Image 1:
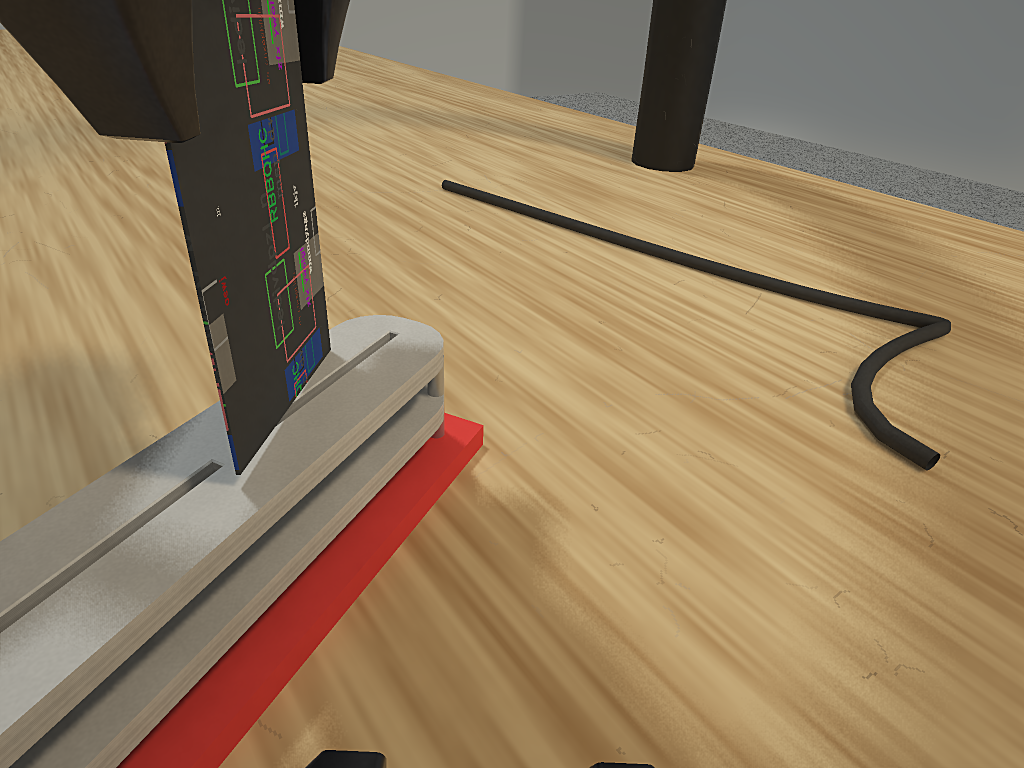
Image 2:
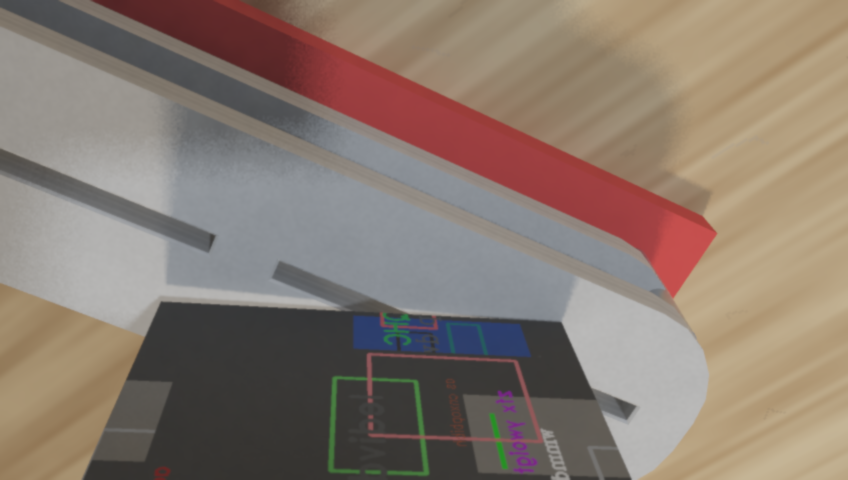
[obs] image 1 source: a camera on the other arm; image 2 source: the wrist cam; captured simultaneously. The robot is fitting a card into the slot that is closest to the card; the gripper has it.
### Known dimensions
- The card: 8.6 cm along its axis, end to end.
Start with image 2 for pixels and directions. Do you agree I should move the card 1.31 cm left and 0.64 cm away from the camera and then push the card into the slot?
Not yet. That move goes the wrong way. Tilt the card's tail end 3 deg left, pivoting on its tip. Twist it 20 deg clockwise, as seen from its tail end. Shift the card 1.31 cm right and 0.64 cm away from the camera. Then push it straight in.

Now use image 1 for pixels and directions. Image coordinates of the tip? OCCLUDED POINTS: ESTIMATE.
(291, 403)

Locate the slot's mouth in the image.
(331, 378)

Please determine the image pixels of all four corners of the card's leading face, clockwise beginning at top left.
(326, 352), (329, 352), (243, 471), (239, 471)

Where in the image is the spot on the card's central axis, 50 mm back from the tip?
(258, 182)

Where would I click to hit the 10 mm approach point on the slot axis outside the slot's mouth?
(327, 343)

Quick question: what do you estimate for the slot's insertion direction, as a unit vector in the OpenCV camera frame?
[-0.05, 0.84, 0.54]

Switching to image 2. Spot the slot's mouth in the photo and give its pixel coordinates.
(462, 346)

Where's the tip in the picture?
(365, 314)

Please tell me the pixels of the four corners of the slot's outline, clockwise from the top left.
(278, 262), (637, 407), (627, 422), (271, 279)

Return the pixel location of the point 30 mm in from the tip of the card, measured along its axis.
(368, 458)

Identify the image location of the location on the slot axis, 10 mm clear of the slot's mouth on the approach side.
(467, 387)

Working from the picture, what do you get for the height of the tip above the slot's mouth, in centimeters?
0.14 cm

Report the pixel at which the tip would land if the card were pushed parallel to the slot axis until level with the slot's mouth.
(366, 308)

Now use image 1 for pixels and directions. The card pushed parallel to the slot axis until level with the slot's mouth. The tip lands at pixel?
(291, 408)

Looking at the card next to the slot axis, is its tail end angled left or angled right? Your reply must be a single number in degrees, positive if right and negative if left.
1

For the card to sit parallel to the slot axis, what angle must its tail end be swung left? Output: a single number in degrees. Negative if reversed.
1

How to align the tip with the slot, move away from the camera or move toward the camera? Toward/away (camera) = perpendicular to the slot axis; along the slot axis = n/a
away

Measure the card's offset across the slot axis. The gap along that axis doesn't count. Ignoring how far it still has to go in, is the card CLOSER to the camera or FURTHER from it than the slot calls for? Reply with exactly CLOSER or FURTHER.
CLOSER
